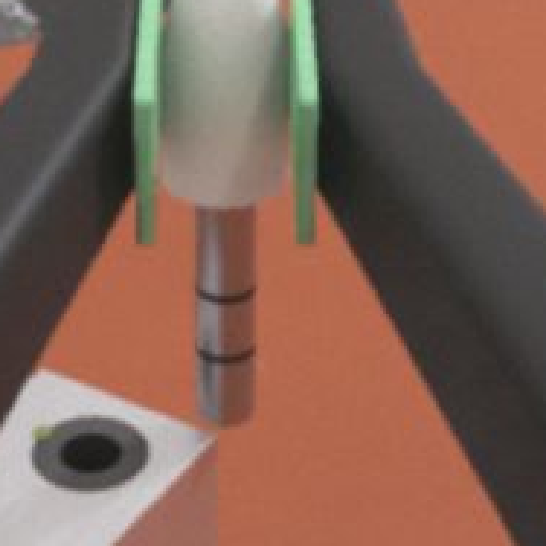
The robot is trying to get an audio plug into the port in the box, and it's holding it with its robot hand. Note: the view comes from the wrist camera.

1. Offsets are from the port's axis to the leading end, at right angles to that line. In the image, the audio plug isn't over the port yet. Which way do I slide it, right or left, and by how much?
Left, 14 mm

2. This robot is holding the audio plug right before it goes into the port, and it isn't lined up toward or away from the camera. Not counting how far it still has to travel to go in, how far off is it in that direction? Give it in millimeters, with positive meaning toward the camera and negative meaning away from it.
-6 mm

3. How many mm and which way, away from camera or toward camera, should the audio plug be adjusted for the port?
6 mm toward the camera.

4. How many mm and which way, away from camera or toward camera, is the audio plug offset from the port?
6 mm away from the camera.
